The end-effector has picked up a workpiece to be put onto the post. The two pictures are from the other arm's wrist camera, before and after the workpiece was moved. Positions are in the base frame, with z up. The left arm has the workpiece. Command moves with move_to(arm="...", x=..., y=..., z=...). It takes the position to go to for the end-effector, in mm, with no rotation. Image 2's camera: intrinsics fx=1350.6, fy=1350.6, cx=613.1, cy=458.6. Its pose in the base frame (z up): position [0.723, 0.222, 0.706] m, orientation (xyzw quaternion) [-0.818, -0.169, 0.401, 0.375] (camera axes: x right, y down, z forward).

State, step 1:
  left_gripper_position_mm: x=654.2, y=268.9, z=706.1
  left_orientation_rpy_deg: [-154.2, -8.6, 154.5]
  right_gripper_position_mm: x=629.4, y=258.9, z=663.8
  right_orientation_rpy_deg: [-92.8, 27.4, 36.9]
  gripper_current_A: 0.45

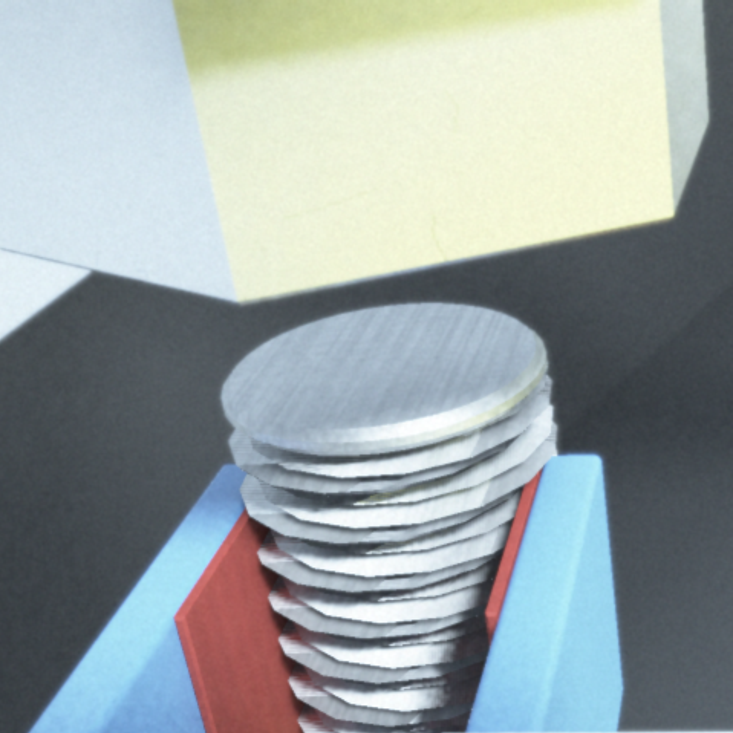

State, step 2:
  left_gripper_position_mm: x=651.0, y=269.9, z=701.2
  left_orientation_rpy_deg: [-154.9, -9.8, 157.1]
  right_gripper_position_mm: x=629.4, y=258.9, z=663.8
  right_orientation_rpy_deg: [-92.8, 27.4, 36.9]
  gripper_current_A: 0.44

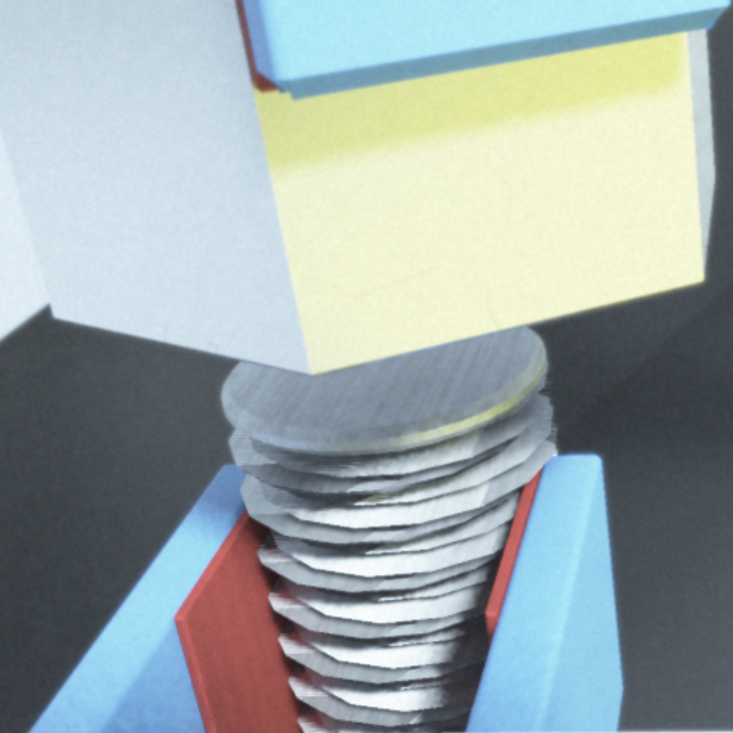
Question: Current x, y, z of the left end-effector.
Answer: x=651.0, y=269.9, z=701.2
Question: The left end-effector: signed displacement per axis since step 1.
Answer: x=-3.2, y=1.0, z=-4.9
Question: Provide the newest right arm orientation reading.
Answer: [-92.8, 27.4, 36.9]
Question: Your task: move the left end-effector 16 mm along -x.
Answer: move_to(arm="left", x=635.0, y=269.9, z=701.2)
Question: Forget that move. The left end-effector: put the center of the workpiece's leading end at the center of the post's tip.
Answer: move_to(arm="left", x=642.0, y=267.6, z=694.5)
